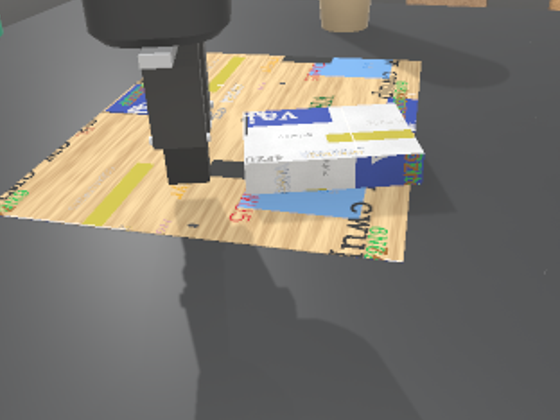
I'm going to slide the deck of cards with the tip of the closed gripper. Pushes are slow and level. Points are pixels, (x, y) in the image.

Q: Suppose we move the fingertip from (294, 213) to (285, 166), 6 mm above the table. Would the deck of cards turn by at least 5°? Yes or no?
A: Yes

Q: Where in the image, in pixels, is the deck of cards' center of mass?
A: (326, 145)

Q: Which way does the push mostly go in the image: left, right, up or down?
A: up
